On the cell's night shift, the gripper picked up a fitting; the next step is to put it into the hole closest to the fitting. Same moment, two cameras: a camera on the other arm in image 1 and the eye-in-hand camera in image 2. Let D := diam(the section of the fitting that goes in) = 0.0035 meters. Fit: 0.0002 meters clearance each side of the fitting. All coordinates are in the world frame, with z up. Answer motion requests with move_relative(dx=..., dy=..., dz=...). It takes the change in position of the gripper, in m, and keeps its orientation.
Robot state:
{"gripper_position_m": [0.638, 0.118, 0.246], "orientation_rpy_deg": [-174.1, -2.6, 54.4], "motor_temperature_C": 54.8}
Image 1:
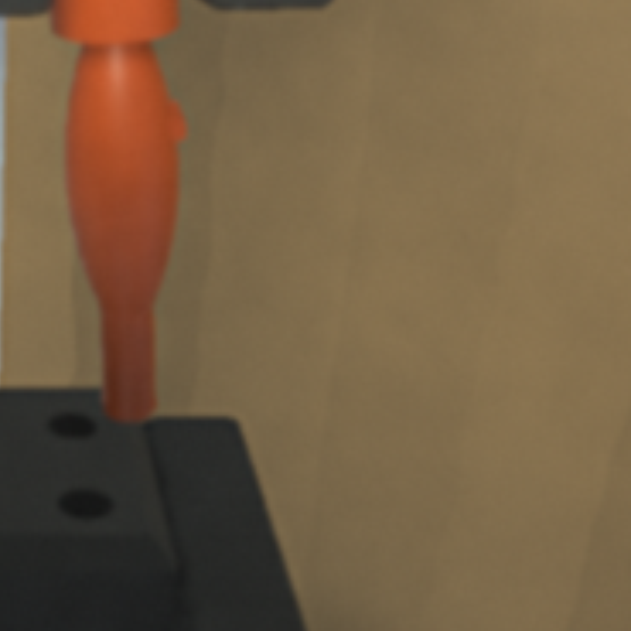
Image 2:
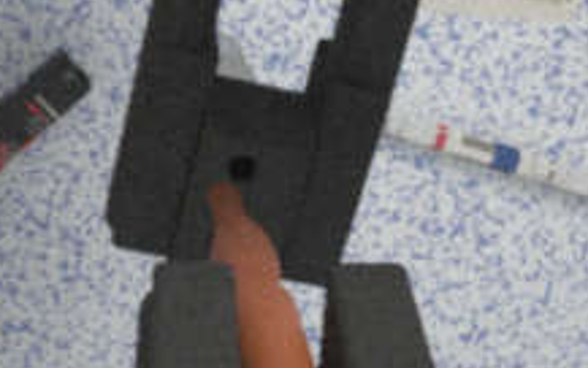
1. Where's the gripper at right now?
[0.638, 0.118, 0.246]
